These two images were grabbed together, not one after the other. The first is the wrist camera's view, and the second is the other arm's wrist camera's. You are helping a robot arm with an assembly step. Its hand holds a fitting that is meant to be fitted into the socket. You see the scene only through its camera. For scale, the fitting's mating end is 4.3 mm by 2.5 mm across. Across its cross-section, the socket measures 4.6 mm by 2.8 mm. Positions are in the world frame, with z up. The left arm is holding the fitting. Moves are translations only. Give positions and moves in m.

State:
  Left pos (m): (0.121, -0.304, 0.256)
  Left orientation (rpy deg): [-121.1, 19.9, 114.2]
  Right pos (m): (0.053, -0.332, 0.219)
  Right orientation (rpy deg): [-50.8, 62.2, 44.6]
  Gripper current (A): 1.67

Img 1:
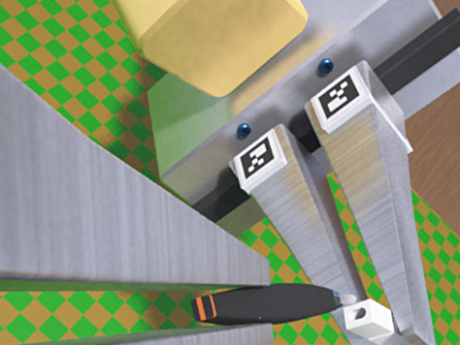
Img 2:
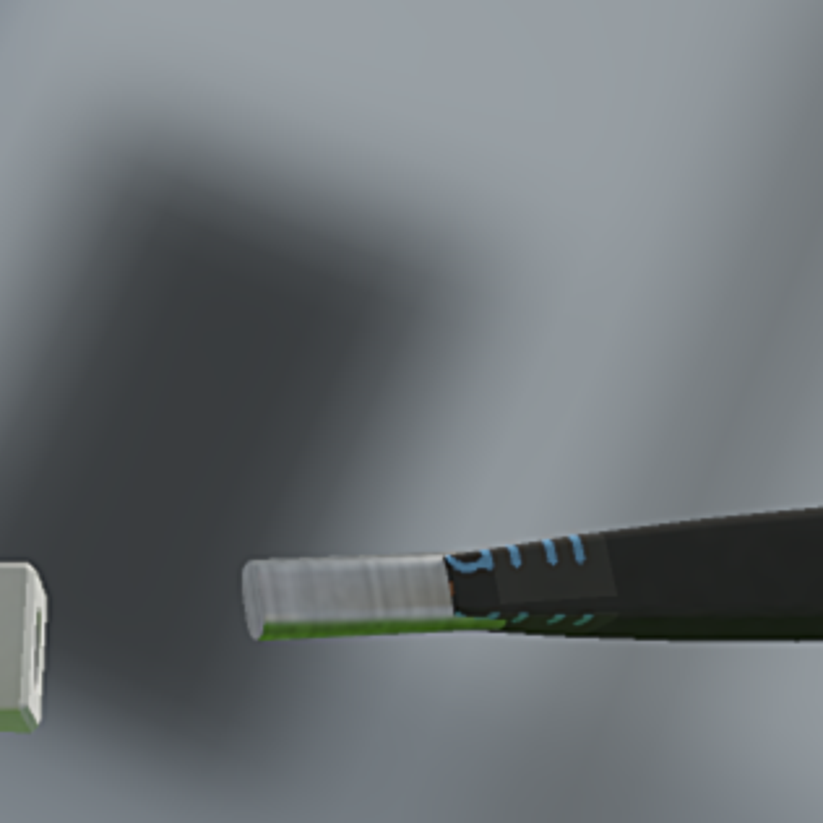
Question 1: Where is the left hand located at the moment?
(0.121, -0.304, 0.256)
